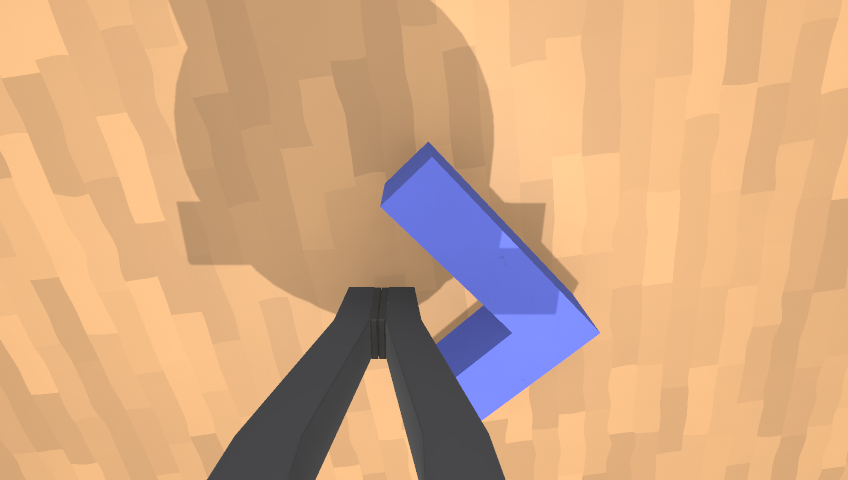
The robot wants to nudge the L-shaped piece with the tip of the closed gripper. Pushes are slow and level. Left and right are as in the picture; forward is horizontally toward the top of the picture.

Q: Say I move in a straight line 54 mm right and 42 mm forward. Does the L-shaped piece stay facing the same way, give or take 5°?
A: No
